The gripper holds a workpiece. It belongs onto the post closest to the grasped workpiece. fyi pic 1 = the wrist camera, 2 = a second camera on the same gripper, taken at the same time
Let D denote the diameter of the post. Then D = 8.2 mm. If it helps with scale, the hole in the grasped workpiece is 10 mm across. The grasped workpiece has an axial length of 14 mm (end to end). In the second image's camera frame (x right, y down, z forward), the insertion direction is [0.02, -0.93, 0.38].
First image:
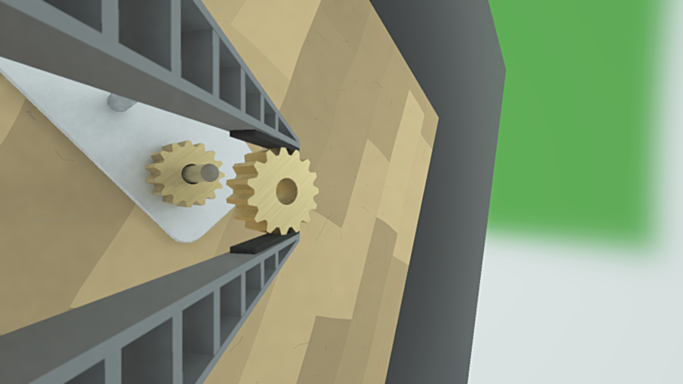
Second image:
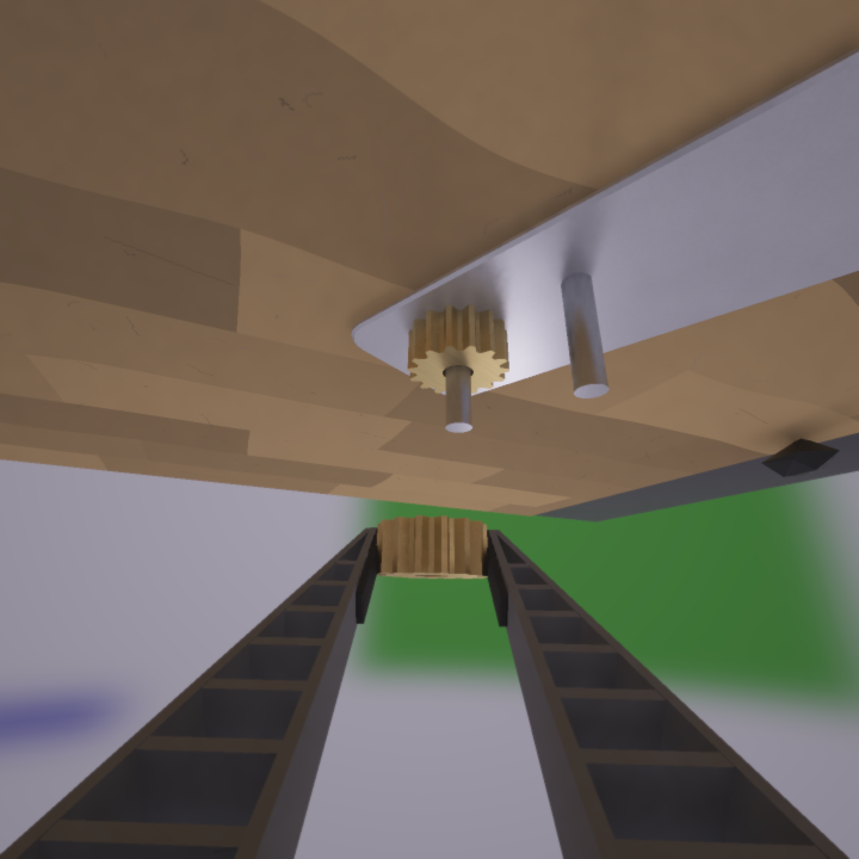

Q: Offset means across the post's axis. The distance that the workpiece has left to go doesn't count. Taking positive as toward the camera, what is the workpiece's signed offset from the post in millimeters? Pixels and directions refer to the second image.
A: -9 mm
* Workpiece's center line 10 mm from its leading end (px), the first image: (279, 191)
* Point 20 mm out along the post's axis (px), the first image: (232, 171)
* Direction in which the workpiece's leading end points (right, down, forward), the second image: [0.02, -0.93, 0.38]
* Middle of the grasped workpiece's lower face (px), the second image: (432, 525)
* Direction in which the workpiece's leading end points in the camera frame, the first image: [-0.76, -0.01, 0.65]
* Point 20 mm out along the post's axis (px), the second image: (459, 492)
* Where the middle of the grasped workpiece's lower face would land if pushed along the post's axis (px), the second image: (433, 437)
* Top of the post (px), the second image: (458, 427)
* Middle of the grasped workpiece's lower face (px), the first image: (264, 191)
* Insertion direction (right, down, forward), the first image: [-0.76, -0.01, 0.65]
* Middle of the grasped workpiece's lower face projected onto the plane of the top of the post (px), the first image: (230, 190)
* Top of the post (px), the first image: (210, 172)
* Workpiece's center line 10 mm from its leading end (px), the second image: (431, 559)
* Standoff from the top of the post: 28 mm
